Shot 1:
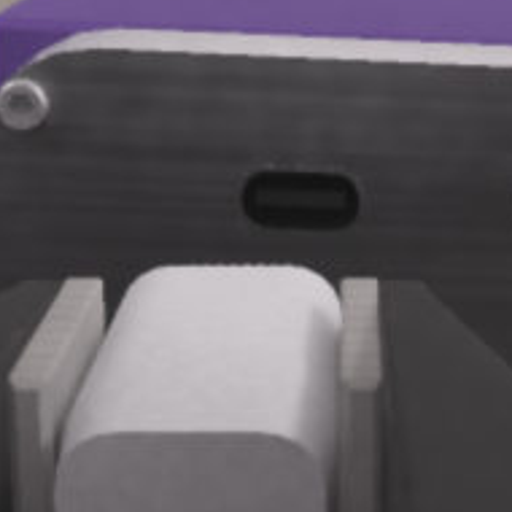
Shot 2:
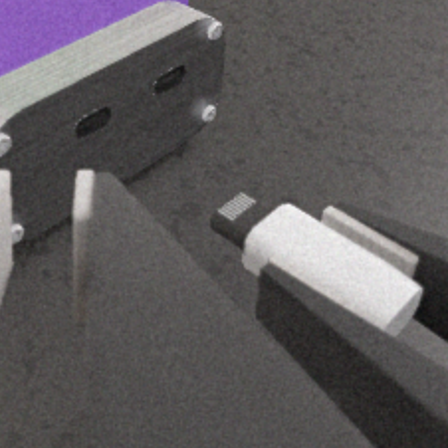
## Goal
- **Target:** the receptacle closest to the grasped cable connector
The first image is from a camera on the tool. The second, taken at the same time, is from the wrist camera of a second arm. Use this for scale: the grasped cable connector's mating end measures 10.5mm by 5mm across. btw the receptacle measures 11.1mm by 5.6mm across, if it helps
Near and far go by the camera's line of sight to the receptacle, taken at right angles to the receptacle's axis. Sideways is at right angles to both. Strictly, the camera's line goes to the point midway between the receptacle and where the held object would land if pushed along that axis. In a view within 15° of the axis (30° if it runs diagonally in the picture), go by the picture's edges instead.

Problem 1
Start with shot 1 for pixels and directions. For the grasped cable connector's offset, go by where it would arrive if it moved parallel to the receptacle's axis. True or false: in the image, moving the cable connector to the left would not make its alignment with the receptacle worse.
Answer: False

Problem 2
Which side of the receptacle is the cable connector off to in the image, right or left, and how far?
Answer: Left, 2.7 mm

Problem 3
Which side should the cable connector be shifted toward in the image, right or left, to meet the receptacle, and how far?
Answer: Right, 2.7 mm

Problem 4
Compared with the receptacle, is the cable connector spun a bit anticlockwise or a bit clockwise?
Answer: anticlockwise

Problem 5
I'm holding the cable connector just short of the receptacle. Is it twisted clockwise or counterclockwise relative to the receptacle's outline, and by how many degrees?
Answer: Counterclockwise, 3 degrees.

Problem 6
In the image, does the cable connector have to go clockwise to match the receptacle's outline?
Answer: Yes.

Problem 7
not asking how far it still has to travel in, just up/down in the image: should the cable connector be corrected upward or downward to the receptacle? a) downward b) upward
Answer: a

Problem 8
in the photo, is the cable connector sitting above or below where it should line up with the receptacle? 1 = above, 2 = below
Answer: 1
